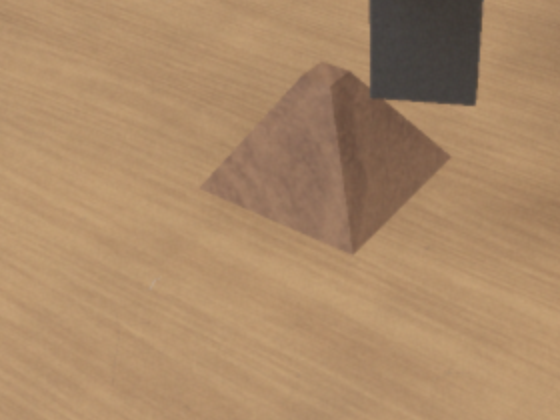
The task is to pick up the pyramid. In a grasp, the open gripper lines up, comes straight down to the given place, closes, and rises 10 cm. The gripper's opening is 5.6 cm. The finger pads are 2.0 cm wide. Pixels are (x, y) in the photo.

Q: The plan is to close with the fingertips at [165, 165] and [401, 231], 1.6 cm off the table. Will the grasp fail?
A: Yes
